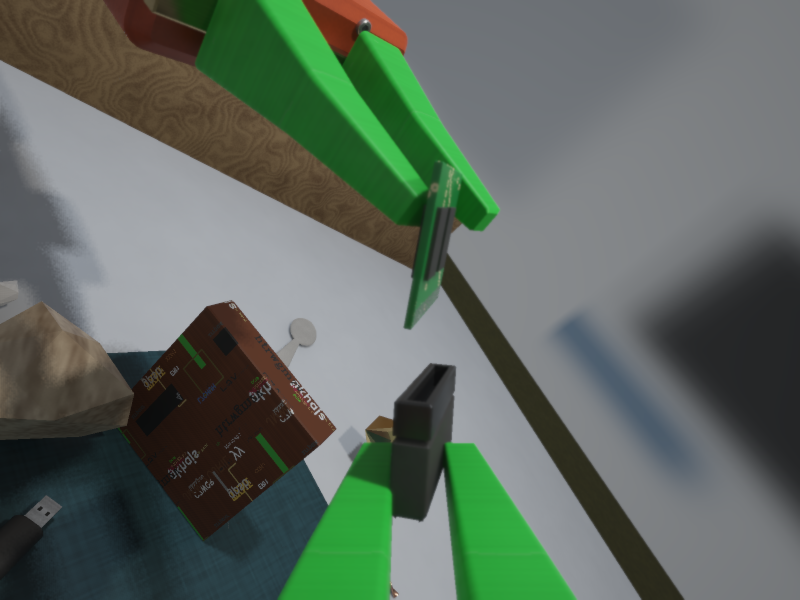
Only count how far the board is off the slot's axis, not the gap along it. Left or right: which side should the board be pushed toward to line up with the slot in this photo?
right
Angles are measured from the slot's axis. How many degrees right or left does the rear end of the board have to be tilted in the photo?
8° left.
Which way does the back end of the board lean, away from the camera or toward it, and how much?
Toward the camera, 9 degrees.
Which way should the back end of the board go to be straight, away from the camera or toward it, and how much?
Away from the camera, 9 degrees.
